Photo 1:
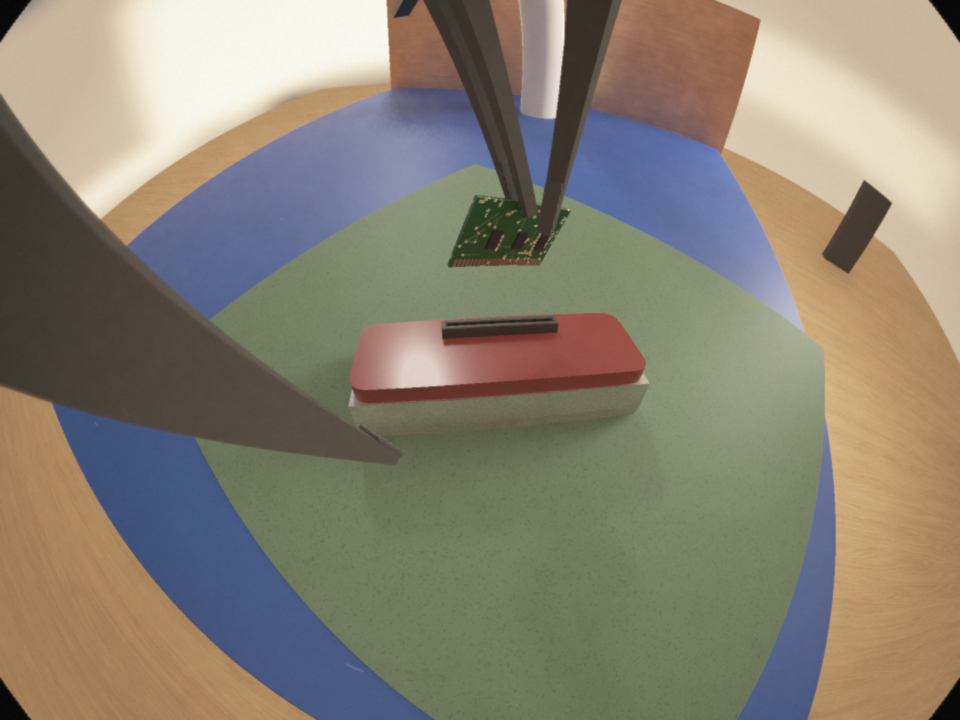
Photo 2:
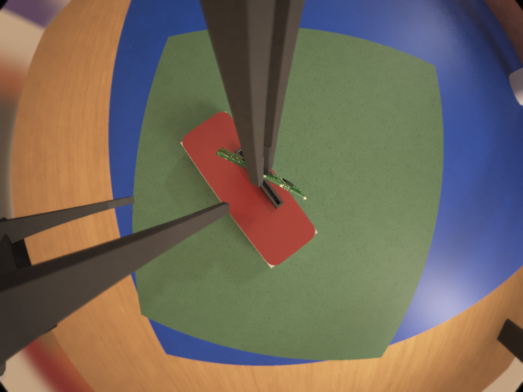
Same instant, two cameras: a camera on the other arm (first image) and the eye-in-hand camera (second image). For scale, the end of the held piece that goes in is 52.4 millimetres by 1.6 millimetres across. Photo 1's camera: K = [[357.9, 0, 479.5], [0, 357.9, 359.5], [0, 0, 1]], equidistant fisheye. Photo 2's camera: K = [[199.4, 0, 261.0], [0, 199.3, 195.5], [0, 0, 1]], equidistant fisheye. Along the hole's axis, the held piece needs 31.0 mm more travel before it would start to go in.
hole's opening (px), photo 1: (500, 321)
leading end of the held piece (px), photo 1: (497, 265)
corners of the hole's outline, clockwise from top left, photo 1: (446, 322), (551, 317), (553, 320), (446, 325)
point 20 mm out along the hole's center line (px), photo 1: (502, 285)
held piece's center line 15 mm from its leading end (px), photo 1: (511, 237)
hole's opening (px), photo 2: (259, 176)
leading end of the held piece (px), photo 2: (257, 166)
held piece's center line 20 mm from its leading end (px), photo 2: (261, 172)
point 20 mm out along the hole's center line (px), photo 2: (260, 172)
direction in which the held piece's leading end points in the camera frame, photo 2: [-0.12, -0.30, 0.95]
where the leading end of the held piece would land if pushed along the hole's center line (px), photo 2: (256, 175)
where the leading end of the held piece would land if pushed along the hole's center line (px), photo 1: (495, 322)
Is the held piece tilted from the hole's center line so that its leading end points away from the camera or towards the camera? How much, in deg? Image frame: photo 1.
7° away
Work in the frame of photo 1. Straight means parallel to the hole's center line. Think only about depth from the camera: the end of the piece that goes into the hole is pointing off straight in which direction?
Away from the camera
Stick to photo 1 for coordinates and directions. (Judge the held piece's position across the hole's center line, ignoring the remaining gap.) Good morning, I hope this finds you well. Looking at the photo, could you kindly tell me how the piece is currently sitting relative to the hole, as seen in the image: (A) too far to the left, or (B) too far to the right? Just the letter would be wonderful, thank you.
A
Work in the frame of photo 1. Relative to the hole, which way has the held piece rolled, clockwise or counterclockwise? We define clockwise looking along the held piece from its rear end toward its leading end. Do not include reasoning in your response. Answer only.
counterclockwise
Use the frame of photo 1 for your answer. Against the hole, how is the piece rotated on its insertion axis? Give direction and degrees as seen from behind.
Anticlockwise 27°
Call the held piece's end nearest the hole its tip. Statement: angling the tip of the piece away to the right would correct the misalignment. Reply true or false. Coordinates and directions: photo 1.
true
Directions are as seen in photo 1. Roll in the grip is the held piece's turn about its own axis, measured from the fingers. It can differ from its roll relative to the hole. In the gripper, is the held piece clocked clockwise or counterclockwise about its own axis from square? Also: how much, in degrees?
13° counterclockwise
